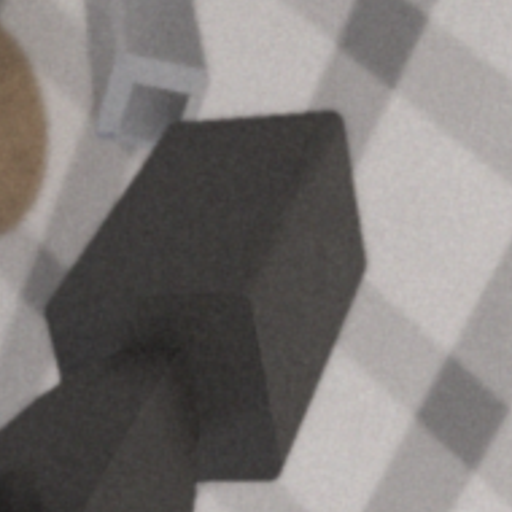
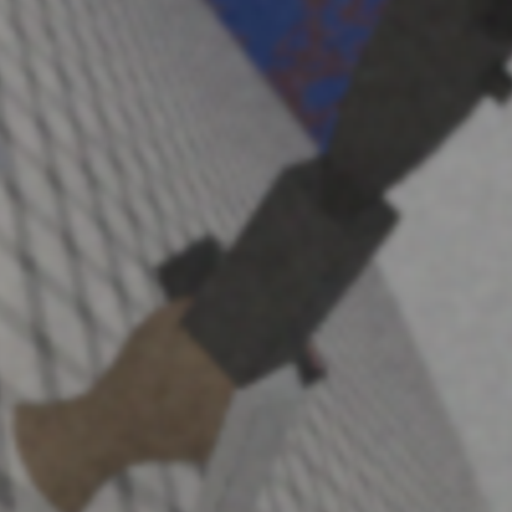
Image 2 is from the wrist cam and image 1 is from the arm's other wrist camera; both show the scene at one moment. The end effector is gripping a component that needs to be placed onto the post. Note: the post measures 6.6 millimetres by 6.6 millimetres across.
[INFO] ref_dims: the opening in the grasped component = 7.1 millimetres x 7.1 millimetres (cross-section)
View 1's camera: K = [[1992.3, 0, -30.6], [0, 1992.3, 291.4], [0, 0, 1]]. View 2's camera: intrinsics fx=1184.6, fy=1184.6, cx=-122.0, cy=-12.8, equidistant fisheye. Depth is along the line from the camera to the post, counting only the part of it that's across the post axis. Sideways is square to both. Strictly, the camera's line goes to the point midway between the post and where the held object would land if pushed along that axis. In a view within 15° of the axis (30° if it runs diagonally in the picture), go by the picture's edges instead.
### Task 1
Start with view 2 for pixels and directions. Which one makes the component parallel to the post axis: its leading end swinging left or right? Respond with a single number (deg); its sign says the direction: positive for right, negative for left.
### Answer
+15

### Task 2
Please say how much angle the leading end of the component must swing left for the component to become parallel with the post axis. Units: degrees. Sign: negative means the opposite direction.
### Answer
-15

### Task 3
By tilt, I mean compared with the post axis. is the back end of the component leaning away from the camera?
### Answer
yes

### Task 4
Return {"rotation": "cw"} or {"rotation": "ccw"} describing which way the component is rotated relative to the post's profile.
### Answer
{"rotation": "ccw"}

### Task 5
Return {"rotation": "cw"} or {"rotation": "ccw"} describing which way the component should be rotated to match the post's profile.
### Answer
{"rotation": "cw"}

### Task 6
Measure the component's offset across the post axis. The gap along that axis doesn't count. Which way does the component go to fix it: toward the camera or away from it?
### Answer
Away from the camera, 3.7 mm.

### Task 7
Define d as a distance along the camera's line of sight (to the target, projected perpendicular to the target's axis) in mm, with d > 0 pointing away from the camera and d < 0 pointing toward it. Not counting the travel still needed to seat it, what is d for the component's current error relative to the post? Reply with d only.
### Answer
-3.7

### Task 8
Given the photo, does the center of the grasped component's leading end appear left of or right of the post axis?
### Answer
left

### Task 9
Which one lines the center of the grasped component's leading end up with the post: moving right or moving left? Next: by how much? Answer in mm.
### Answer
right, 6.0 mm
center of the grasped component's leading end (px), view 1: (267, 197)
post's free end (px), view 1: (153, 114)
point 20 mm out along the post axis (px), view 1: (176, 270)
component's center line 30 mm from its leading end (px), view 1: (133, 444)
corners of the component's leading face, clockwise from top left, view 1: (164, 120), (344, 106), (370, 274), (197, 281)
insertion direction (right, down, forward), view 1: [0.01, -0.53, 0.85]
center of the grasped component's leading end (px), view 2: (236, 342)
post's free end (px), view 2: (276, 373)
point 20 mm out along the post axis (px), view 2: (313, 270)
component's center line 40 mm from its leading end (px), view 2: (418, 81)
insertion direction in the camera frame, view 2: [0.03, 0.81, 0.59]
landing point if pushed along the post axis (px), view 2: (223, 381)
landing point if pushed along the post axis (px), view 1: (254, 137)
